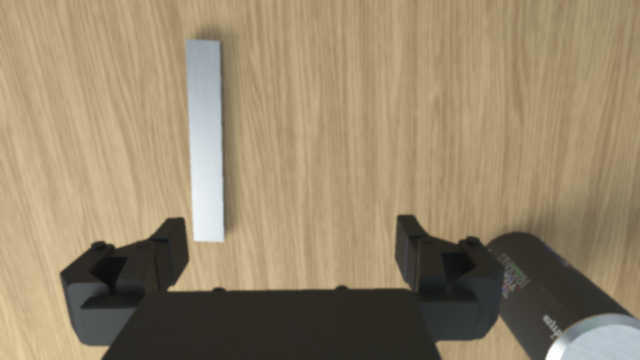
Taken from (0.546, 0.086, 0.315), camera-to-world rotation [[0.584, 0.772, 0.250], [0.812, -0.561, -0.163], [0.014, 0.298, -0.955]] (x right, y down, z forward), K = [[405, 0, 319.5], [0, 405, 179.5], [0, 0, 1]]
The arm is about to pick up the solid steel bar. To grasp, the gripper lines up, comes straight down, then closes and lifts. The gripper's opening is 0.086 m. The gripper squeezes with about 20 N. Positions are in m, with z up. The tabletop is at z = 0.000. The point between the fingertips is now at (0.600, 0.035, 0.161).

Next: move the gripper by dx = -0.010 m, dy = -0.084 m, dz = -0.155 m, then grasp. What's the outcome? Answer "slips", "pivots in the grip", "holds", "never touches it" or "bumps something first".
holds

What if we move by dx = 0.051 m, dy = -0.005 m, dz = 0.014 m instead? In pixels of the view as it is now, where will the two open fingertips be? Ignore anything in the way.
(250, 352) and (457, 348)

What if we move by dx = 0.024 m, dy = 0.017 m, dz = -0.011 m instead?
(259, 247) and (450, 245)
